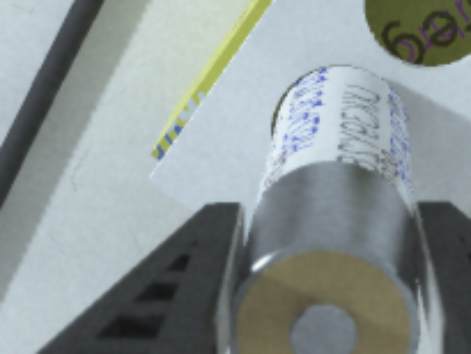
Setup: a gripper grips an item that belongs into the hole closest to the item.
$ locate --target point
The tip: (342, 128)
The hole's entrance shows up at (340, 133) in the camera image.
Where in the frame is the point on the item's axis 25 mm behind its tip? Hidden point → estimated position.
(337, 184)

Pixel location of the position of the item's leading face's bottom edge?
(343, 190)

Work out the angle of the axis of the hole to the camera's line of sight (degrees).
14

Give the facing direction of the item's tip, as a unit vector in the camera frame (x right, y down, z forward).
[-0.02, -0.20, 0.98]

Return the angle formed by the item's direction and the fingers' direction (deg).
5

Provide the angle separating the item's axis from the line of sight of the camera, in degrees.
18

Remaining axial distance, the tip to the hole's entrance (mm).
Can't tell exactly from nearly end-on: about 0 to 12 mm. A look from the side would help.

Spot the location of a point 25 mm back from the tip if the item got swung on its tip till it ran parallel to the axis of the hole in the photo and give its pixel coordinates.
(344, 169)

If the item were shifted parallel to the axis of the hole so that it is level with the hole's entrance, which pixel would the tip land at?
(342, 127)

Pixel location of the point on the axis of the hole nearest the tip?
(340, 135)

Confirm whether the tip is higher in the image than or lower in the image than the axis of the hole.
higher

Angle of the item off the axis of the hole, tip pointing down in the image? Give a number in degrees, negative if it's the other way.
-5
